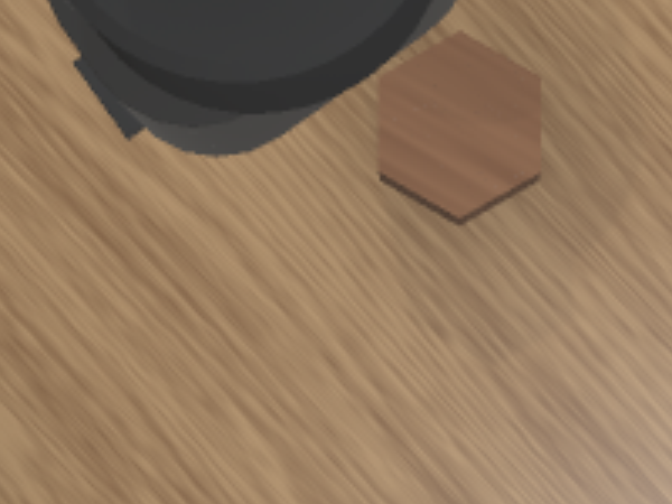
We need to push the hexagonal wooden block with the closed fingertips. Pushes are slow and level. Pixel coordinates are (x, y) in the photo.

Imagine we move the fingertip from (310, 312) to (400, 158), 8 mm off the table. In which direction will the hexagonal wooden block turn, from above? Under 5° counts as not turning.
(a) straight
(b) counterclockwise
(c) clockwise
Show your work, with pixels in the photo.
In the photo, it goes mostly up.
The center of mass is at (459, 130).
The push's line passes left of the center of mass.
Pushing up, left of the center of mass, turns it clockwise.
Answer: c
